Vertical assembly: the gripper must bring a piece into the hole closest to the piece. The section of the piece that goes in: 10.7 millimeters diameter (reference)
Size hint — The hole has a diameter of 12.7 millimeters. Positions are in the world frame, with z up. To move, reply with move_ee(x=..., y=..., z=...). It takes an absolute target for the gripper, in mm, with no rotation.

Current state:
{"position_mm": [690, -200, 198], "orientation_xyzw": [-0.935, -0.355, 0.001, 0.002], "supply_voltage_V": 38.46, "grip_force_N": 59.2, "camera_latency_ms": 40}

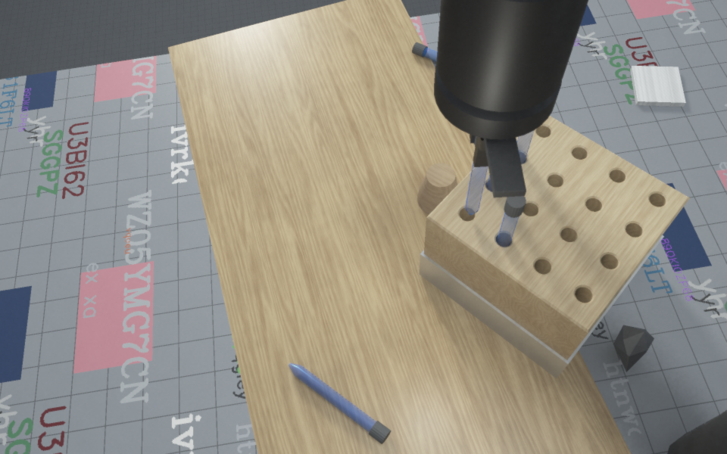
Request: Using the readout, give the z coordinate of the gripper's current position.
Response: 198
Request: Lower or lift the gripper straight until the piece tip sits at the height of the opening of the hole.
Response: move_ee(x=690, y=-200, z=194)
